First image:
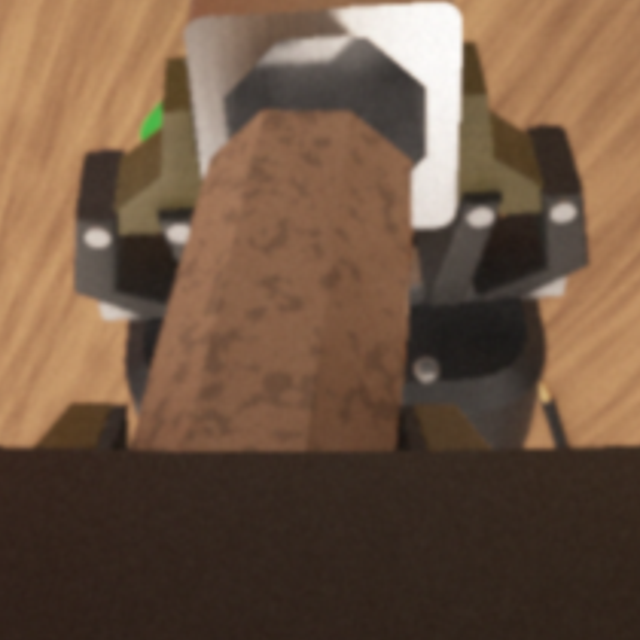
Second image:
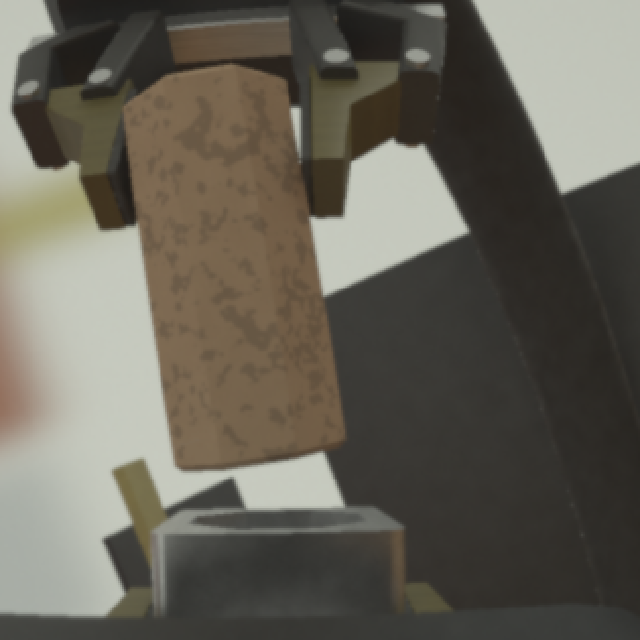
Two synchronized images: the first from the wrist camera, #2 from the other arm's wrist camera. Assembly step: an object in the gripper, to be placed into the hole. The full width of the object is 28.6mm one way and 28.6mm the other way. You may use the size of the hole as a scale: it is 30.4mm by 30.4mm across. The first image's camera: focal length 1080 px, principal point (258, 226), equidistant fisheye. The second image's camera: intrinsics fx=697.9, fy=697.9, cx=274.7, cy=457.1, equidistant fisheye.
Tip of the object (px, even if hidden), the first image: (313, 186)
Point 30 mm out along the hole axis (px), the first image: (337, 252)
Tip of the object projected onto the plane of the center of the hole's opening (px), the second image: (262, 520)
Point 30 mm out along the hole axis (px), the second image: (274, 349)
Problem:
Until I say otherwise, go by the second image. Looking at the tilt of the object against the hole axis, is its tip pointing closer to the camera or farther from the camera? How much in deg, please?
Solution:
5° farther
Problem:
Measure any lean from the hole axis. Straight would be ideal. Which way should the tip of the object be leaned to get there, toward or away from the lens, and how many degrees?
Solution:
Toward the lens, 5°
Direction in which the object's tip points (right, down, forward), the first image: [0.14, -0.67, 0.73]
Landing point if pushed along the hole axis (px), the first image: (311, 144)
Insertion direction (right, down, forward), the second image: [0.02, 1.00, 0.02]
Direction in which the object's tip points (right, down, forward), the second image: [0.15, 0.98, 0.10]
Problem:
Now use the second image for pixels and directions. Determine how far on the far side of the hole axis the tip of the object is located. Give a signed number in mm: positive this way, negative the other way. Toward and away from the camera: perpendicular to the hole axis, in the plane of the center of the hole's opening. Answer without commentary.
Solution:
-2.7
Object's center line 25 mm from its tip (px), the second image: (239, 313)
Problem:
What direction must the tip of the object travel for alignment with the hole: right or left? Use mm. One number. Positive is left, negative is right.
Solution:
-2.7
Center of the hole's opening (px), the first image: (327, 128)
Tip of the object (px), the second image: (261, 456)
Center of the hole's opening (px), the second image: (277, 518)
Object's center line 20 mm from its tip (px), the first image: (297, 285)
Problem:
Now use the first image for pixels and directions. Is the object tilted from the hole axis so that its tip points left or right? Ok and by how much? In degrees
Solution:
8° right
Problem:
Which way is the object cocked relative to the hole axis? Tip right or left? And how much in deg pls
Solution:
8° right
